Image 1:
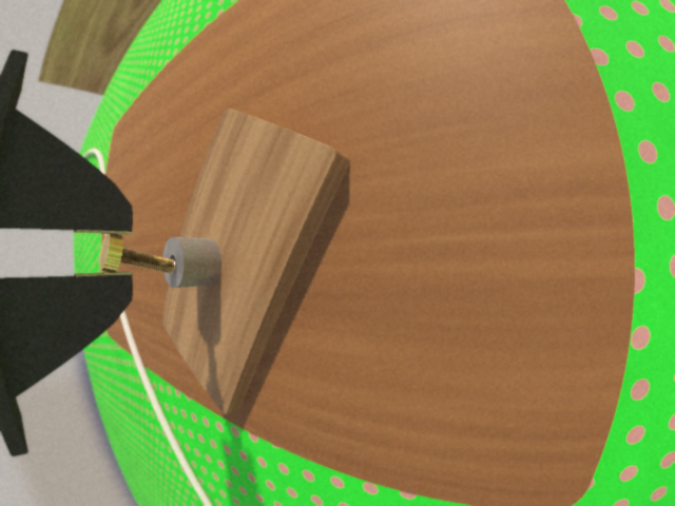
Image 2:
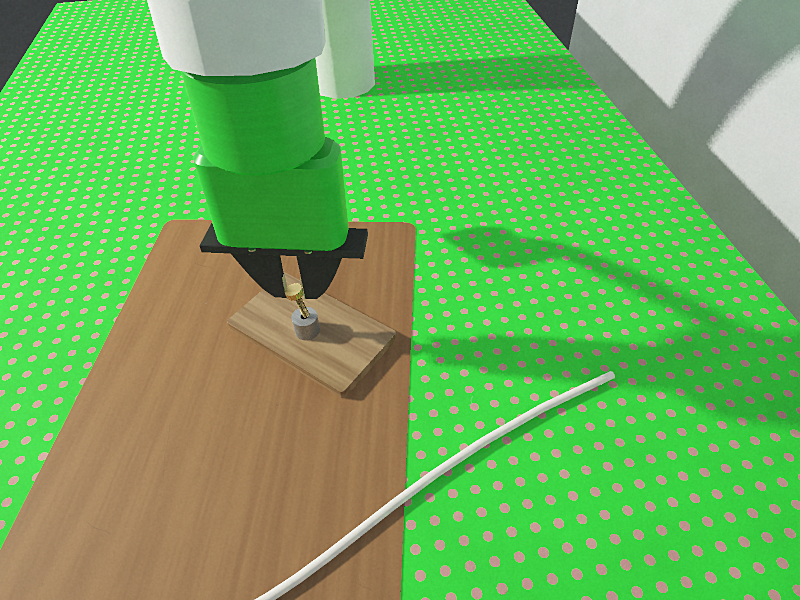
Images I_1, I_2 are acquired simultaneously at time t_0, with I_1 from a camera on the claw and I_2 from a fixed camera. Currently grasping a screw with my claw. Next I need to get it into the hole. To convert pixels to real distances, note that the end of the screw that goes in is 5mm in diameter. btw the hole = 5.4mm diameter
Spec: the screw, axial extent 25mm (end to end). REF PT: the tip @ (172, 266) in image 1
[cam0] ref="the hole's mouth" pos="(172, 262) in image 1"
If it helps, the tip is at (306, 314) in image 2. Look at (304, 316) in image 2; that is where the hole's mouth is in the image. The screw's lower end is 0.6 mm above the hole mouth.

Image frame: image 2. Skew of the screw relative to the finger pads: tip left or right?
right

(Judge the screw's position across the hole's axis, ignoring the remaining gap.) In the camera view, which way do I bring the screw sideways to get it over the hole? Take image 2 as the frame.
To the left

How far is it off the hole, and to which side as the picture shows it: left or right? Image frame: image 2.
1.6 mm to the right
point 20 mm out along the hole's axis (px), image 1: (119, 263)
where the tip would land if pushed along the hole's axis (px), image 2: (306, 315)
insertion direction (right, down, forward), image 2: [0.02, 0.67, 0.74]
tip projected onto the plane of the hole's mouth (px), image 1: (173, 266)
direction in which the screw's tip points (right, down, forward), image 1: [0.51, 0.21, 0.83]

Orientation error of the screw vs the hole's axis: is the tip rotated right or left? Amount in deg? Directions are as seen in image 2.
right, 10.9 degrees

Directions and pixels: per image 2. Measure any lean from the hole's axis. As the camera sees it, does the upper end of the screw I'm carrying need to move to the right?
Yes
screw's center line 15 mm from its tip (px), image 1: (133, 258)
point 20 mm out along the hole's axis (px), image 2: (299, 296)
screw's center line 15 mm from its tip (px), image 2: (298, 300)

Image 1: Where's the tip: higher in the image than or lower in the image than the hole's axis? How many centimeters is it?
lower, 0.15 cm
